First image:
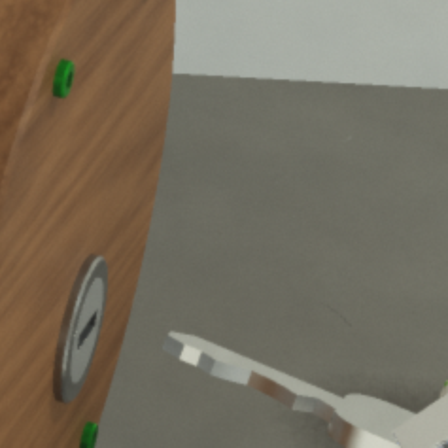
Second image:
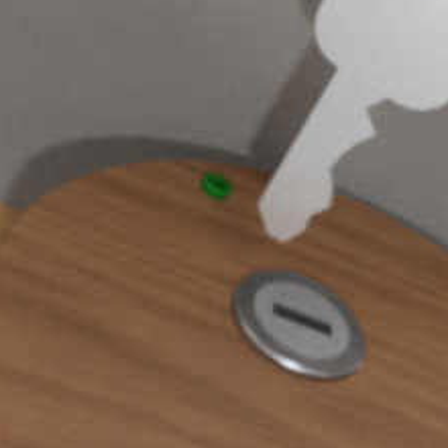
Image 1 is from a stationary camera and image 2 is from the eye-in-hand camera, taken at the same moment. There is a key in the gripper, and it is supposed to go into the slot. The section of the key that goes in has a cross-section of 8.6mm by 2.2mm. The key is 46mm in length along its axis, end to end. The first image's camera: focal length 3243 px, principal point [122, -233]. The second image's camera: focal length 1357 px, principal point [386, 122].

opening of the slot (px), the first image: [86, 330]
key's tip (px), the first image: [166, 340]
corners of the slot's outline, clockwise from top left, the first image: [97, 308], [94, 325], [76, 352], [78, 334]
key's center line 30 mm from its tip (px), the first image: [367, 425]
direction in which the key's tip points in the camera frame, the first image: [-0.91, -0.35, 0.22]
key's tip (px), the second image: [276, 234]
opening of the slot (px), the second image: [302, 319]
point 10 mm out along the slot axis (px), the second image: [334, 268]
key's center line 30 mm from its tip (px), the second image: [386, 53]
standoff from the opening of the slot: 10 mm
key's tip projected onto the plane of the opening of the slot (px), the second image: [247, 284]
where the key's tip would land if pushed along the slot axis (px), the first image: [101, 324]

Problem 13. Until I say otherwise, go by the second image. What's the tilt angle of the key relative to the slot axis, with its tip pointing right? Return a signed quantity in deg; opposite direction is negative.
-1

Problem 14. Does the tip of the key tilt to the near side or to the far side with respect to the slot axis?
near side

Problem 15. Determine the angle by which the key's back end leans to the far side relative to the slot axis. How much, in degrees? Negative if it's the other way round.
9

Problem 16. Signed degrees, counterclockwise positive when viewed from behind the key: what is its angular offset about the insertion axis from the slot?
-15

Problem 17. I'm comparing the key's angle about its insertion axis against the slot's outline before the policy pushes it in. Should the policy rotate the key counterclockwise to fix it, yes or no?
Yes.

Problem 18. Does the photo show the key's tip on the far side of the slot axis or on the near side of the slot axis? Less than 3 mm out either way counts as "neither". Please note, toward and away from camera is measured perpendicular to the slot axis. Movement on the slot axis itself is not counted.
neither

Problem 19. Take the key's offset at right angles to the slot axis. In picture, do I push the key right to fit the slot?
Yes

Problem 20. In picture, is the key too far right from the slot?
No
